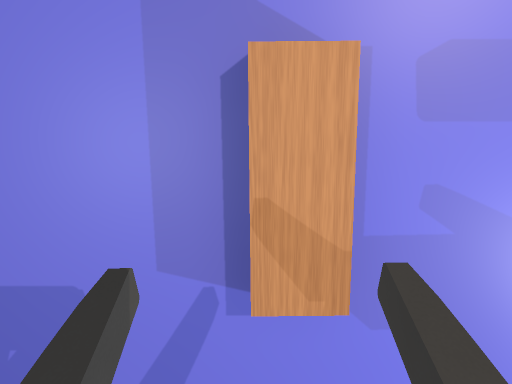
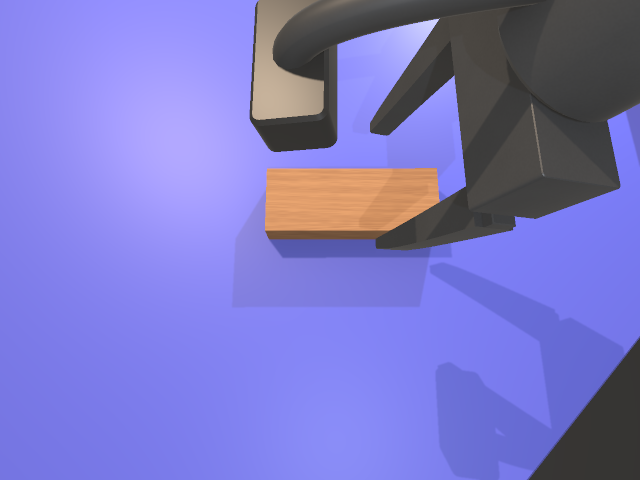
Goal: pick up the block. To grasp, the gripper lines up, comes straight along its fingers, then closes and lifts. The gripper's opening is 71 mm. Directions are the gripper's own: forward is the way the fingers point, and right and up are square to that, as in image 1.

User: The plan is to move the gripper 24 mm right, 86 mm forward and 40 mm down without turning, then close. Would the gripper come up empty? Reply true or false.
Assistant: false

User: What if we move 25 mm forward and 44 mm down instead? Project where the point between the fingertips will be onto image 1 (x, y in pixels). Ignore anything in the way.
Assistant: [258, 315]

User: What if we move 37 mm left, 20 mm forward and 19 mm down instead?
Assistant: [157, 282]

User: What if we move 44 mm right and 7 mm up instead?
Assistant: [413, 259]

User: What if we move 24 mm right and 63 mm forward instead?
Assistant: [310, 176]

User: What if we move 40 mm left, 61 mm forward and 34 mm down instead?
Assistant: [173, 243]

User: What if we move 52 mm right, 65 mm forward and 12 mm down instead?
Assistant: [368, 196]
